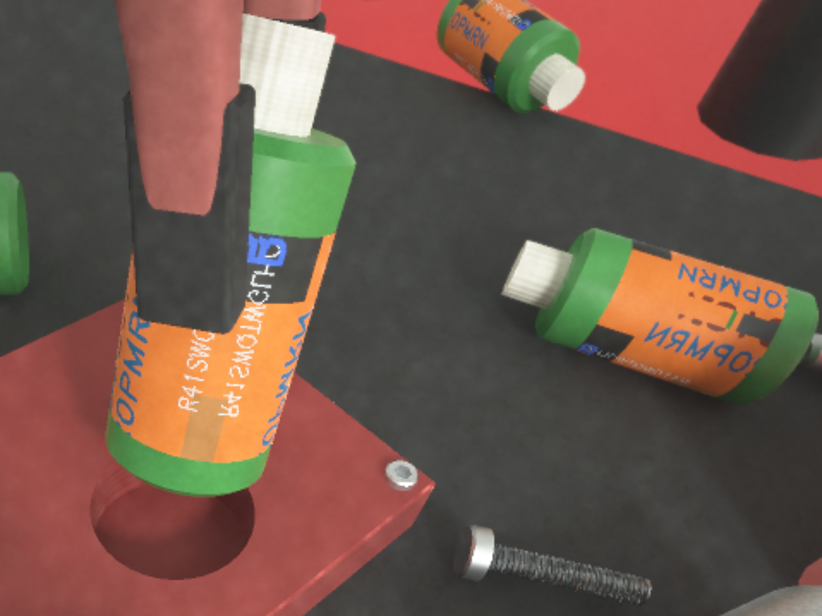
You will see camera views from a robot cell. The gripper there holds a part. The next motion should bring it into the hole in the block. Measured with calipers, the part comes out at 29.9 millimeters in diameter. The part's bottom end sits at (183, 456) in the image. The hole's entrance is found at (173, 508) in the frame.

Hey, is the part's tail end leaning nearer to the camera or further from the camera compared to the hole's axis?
Further
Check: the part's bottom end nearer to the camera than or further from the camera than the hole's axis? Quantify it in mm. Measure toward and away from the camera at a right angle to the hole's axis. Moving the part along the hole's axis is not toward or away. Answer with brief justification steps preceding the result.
Leading end at (183, 456), hole at (173, 508)
Gap along the axis ≈ 9.9 mm
Pushed straight in, it lands at (180, 488)
Its miss has a component of 20.0 px further from the camera
Scale that way ≈ 4.1 px/mm
Offset = 20.0 / 4.1 = 4.9 mm
Answer: 4.9 mm further
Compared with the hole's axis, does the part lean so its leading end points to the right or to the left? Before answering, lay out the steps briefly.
Leading end at (183, 456)
50 mm back along its center line: (247, 169)
If it were straight, that would be at (210, 208)
The difference has a component of 35.8 px to the right
At about 7.23 px/mm, that's 35.8 / 7.23 = 5.0 mm
Its tail end leans asin(5.0 / 50) = 6° that way, so its leading end points to the left
Answer: Left
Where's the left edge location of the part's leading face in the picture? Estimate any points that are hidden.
(115, 443)
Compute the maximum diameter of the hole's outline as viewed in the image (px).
165
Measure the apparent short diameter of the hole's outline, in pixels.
133
